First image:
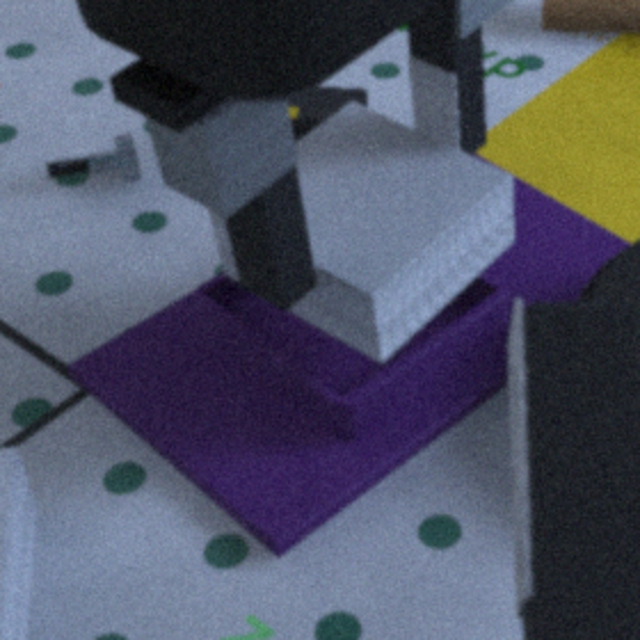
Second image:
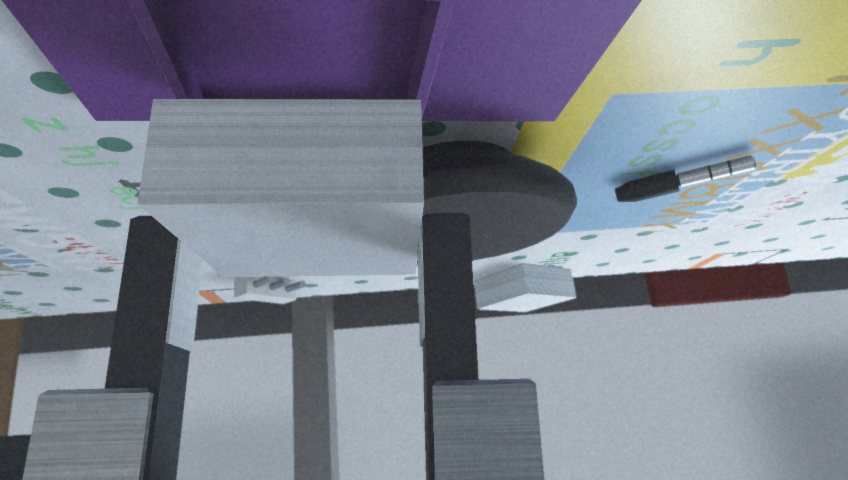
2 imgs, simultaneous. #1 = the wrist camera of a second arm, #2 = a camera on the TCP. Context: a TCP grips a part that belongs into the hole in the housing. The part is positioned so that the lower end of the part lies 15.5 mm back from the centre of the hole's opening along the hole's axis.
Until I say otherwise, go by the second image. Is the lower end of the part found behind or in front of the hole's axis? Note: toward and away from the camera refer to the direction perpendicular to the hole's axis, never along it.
behind
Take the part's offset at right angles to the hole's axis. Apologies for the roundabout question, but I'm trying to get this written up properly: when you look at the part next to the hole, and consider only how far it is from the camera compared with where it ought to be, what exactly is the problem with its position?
It's too far from the camera
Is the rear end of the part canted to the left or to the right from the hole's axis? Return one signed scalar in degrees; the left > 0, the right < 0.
4
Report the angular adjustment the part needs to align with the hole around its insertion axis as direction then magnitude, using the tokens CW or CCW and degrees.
CW 6
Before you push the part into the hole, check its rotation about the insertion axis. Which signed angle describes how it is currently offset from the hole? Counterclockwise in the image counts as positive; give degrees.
+6°
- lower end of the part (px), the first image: (370, 258)
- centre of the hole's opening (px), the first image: (351, 290)
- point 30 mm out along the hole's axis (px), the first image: (343, 197)
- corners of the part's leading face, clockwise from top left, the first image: (224, 275), (361, 167), (514, 242), (382, 364)
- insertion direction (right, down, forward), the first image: [-0.02, 0.71, 0.71]
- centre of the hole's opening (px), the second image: (304, 81)
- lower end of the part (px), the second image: (309, 159)
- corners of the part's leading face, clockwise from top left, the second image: (153, 98), (421, 99), (413, 200), (230, 201)
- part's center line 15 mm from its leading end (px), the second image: (306, 219)
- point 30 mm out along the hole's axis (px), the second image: (307, 203)
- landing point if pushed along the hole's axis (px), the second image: (307, 101)
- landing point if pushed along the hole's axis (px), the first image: (374, 305)
